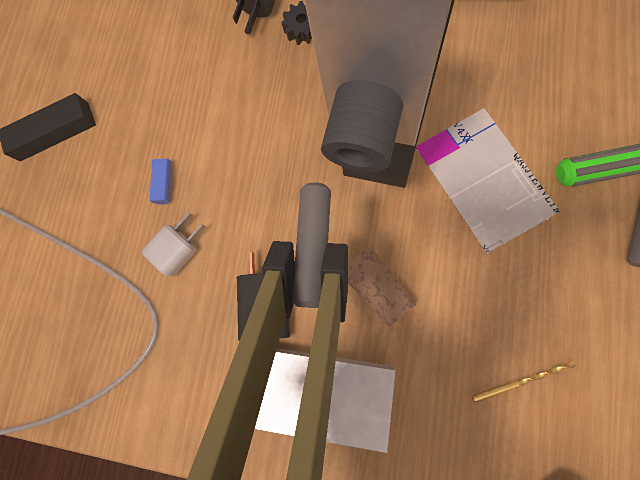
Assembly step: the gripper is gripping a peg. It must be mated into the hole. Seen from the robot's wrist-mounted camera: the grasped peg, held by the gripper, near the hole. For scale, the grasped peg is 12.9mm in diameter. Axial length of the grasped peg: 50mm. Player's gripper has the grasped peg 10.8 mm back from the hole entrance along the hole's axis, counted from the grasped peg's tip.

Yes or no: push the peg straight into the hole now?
No. Tilt the peg's rear end 11 degrees to the left and 2 degrees further from the camera, pivoting on its tip. Shift the peg 1.2 cm to the right and 1.4 cm nearer to the camera. Then slide it straight in.
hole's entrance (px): (354, 158)
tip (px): (316, 186)
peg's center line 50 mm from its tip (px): (307, 306)
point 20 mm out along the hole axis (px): (342, 206)
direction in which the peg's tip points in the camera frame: [0.06, -0.98, 0.20]
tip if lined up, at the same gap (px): (347, 183)
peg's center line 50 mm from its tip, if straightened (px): (284, 303)
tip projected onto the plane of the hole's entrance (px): (322, 162)
